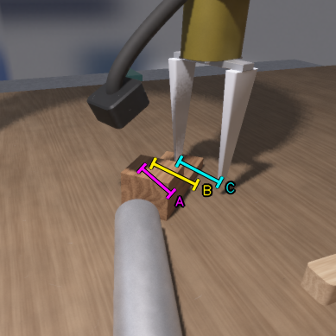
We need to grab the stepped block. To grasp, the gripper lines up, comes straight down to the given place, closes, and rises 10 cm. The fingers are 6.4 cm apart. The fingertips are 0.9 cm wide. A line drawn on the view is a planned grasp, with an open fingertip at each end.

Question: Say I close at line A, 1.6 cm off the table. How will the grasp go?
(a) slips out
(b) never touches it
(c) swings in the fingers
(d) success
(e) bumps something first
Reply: e
